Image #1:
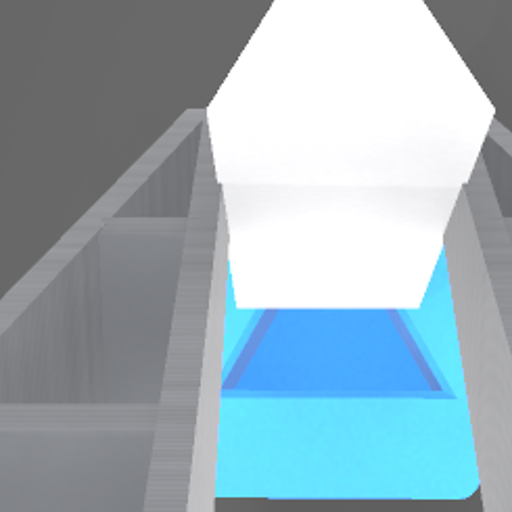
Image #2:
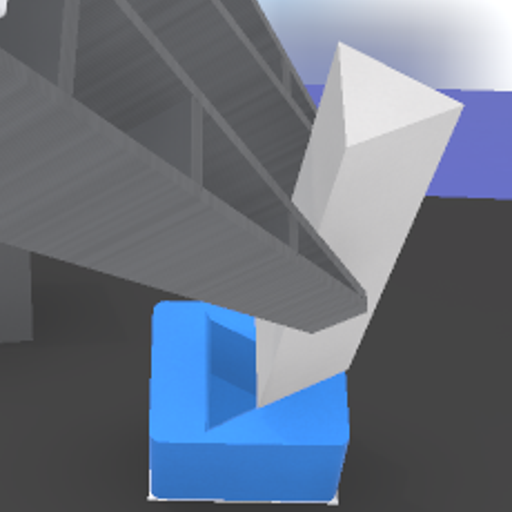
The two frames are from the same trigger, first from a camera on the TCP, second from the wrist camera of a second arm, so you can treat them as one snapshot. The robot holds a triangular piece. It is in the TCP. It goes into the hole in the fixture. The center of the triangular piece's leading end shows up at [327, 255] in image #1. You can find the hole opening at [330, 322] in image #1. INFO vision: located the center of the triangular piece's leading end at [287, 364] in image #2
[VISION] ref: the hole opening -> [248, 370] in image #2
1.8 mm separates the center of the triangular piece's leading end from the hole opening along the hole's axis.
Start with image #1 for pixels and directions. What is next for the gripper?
Swing the triangular piece's rear end 2° to the left and 6° toward the bottom of the picture, pivoting on its tip. Move the triangular piece 7.7 mm toward the bottom of the picture. Then guide it straight in.
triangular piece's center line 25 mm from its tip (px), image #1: [332, 202]
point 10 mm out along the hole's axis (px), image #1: [329, 316]
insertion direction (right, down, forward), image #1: [0.04, 0.35, 0.94]
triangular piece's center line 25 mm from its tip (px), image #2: [313, 292]
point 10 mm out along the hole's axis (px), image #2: [251, 341]
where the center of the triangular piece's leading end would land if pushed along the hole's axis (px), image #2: [286, 369]
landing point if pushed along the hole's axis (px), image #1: [327, 257]
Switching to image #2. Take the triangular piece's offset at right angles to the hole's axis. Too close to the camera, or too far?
Too far.
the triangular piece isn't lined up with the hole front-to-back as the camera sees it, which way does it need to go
forward, toward the camera
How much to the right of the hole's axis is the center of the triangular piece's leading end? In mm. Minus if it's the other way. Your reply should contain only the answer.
7.6
